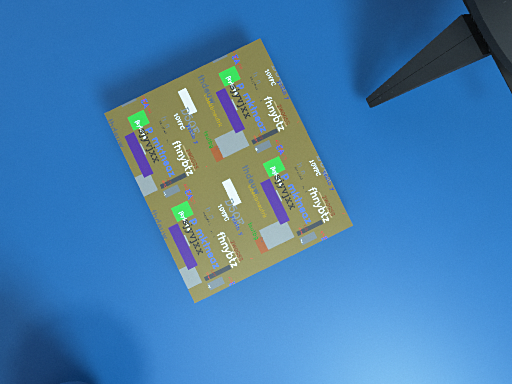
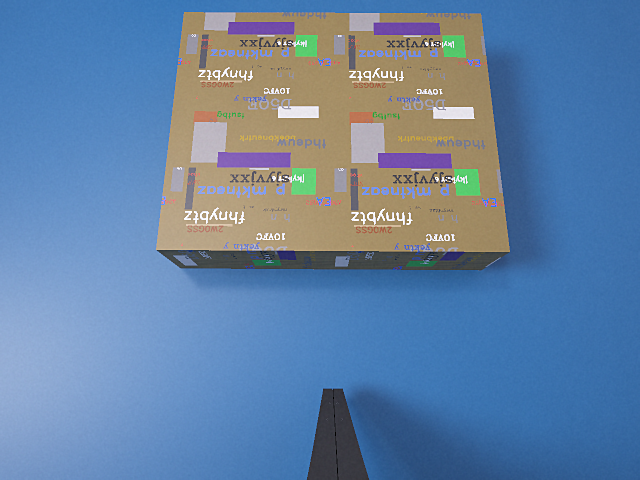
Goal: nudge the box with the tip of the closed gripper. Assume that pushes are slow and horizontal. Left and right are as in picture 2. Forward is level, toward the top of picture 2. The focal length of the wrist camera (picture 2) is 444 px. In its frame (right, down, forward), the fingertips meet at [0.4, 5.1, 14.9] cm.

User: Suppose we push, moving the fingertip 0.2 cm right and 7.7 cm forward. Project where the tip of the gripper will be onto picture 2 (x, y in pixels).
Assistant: [336, 182]

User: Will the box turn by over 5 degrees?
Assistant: No
